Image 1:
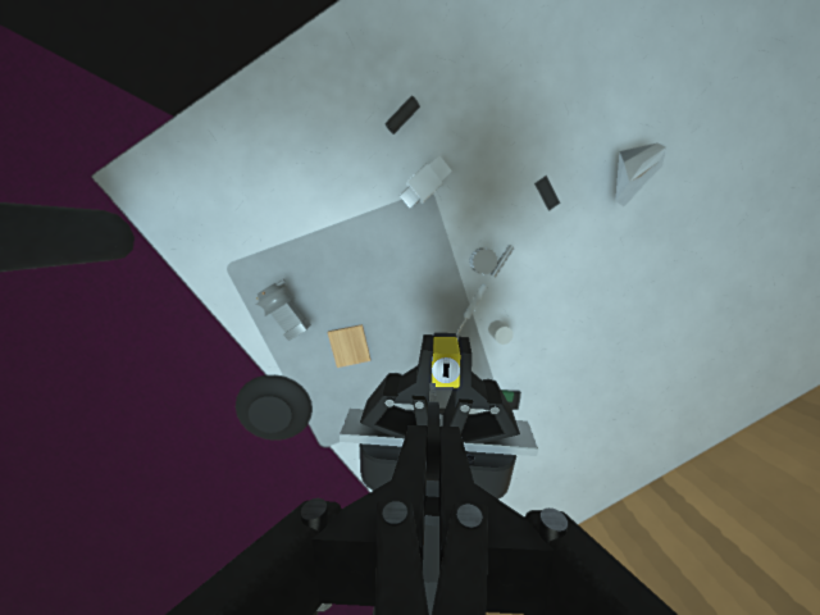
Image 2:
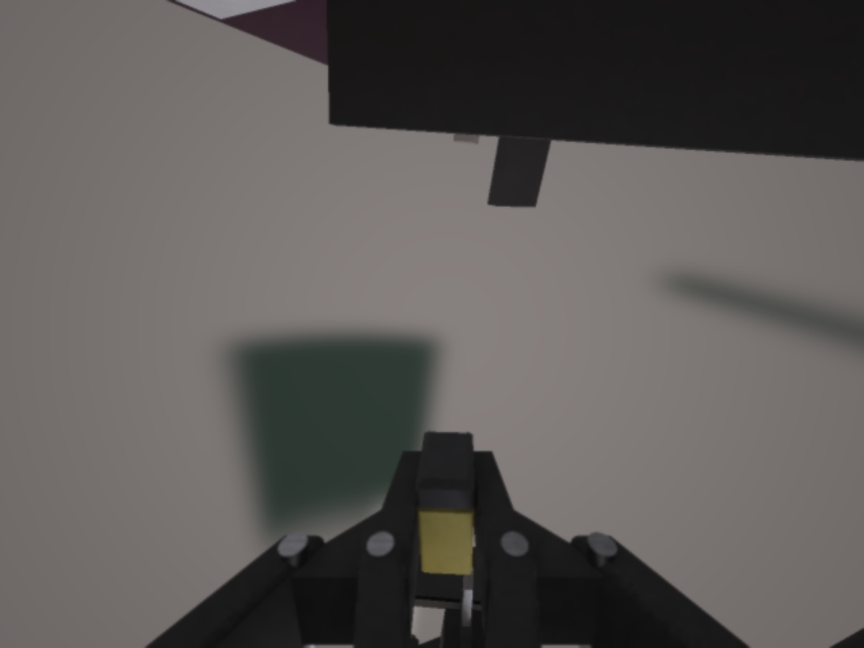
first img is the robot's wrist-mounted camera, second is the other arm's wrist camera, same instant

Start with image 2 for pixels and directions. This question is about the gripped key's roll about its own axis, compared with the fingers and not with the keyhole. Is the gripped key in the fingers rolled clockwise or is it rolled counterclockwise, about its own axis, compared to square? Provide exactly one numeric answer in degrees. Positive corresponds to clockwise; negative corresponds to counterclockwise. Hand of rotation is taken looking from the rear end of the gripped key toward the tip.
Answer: 0

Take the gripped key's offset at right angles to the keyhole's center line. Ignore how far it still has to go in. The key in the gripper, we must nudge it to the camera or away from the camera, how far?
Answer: To the camera, 1 mm.

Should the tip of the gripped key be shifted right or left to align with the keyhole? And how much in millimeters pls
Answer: Left, 6 mm

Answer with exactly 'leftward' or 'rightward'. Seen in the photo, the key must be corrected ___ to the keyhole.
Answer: leftward

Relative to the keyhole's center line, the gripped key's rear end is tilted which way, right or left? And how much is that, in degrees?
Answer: Left, 1°

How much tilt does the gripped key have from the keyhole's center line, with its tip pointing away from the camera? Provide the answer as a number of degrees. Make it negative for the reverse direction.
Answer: +2

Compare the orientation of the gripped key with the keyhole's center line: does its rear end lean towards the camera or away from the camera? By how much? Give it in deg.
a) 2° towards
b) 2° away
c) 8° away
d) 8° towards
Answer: a
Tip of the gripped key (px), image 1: (432, 385)
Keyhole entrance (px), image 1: (446, 370)
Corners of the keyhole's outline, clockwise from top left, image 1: (443, 363), (449, 363), (449, 377), (442, 377)
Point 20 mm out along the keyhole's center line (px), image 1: (447, 392)
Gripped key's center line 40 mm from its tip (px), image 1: (433, 459)
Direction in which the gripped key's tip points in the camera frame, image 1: [0.02, -0.28, 0.96]
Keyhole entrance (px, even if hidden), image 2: (448, 539)
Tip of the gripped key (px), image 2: (468, 571)
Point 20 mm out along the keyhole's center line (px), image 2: (448, 581)
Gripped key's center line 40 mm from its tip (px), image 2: (464, 643)
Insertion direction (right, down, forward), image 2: [-0.01, -0.90, -0.43]
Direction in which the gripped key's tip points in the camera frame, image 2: [0.01, -0.92, -0.39]
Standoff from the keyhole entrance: 17 mm
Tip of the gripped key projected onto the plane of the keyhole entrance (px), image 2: (470, 535)
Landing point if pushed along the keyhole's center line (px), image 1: (433, 367)

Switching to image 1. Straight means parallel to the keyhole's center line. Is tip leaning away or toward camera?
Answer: toward

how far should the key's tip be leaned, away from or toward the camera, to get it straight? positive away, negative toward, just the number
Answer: +2°
